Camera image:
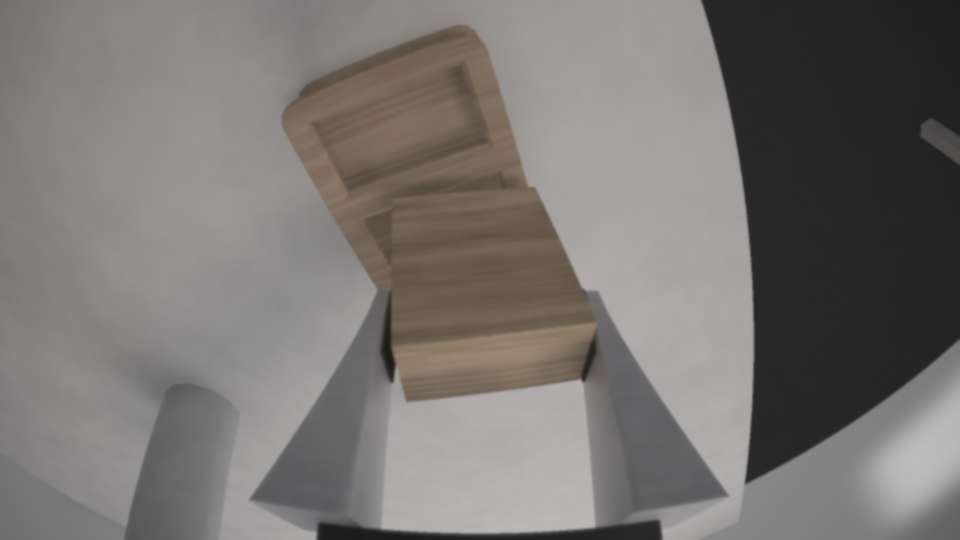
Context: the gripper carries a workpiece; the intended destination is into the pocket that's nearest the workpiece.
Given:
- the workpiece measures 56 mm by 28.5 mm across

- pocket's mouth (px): (441, 230)
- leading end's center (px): (465, 221)
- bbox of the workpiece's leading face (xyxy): [392, 186, 535, 255]
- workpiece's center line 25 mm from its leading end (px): (474, 261)
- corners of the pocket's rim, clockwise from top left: (361, 221), (497, 175), (517, 238), (393, 277)
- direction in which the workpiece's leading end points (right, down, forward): [-0.15, -0.66, 0.74]
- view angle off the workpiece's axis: 36°
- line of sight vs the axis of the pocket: 34°
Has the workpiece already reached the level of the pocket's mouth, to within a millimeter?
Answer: no
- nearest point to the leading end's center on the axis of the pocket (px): (443, 248)
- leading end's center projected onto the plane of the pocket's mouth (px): (462, 204)
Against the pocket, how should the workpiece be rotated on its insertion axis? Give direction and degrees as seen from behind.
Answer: Anticlockwise 17°
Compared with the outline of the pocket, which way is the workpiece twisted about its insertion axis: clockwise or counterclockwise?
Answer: It's twisted clockwise.
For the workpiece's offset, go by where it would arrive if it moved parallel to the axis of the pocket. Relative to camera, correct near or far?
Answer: Far
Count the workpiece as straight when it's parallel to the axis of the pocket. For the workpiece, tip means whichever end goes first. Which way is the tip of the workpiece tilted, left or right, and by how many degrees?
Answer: Left, 2 degrees
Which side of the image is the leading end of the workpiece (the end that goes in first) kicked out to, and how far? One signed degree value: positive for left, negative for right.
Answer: 2°
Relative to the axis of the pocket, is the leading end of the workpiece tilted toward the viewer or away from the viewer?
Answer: toward
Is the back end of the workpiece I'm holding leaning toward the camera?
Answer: No.
